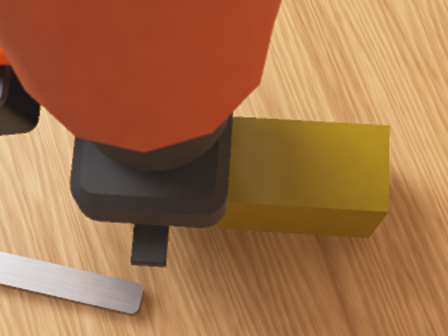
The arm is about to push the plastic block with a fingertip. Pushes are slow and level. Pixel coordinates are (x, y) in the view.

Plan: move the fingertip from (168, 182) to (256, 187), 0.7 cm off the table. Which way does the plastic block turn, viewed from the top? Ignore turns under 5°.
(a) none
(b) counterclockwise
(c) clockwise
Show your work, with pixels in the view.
In the view, it goes mostly right.
The center of mass is at (300, 179). Projected to the push's height, it's at (296, 189).
The push's line passes through the center of mass.
Pushing right, through the center of mass, slides it with almost no turn.
Answer: a
